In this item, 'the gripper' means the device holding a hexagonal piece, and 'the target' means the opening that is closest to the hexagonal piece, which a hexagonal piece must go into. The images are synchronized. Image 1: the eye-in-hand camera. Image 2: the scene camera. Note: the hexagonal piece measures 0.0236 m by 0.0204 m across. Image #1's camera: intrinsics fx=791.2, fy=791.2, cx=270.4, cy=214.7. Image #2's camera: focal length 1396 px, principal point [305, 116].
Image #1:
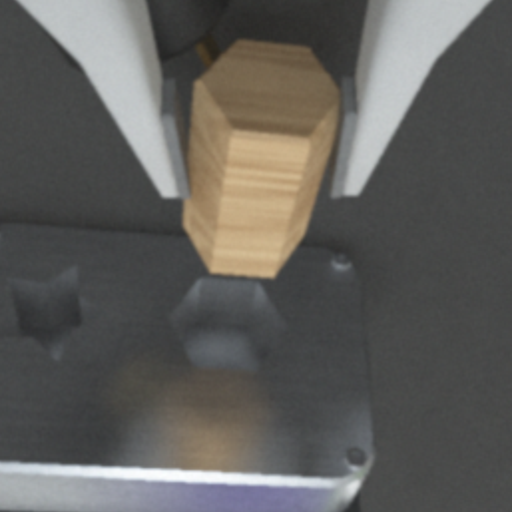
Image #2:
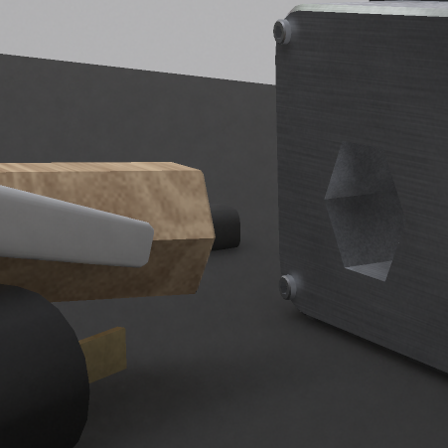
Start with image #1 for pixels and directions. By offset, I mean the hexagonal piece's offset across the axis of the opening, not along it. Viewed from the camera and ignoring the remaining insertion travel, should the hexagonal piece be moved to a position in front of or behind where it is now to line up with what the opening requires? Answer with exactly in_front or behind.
behind
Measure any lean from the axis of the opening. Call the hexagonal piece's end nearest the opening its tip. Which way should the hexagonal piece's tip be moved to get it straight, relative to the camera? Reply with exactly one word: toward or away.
toward
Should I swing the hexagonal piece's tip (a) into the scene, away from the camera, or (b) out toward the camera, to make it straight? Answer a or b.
b
